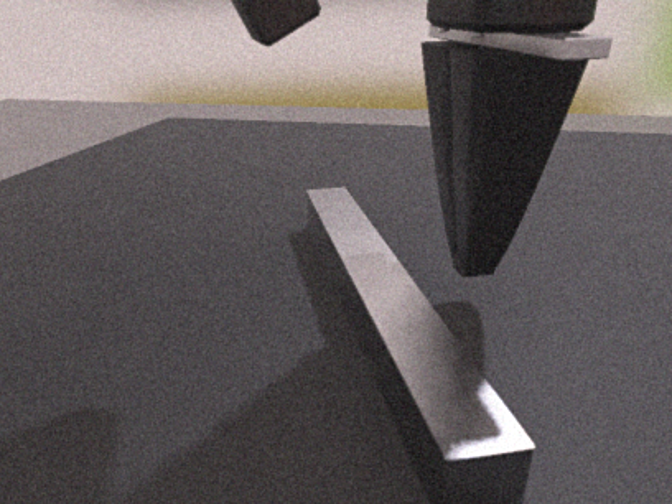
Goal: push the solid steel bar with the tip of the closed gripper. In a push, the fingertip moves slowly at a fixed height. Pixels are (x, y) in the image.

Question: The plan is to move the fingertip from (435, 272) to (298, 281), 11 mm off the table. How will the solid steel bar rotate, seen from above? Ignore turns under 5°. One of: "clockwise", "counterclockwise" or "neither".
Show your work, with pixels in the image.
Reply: In the image, it goes mostly left.
The center of mass is at (373, 291).
The push's line passes above the center of mass.
Pushing left, above the center of mass, turns it counterclockwise.
Answer: counterclockwise
